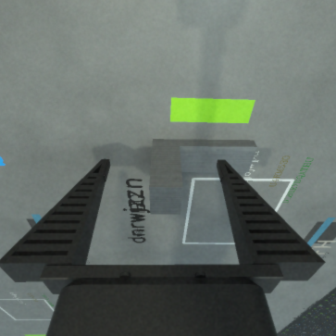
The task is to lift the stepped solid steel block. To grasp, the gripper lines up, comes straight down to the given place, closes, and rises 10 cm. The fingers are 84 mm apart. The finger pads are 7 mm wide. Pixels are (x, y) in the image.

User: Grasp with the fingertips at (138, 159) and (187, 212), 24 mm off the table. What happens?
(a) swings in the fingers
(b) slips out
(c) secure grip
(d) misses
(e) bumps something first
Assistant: b
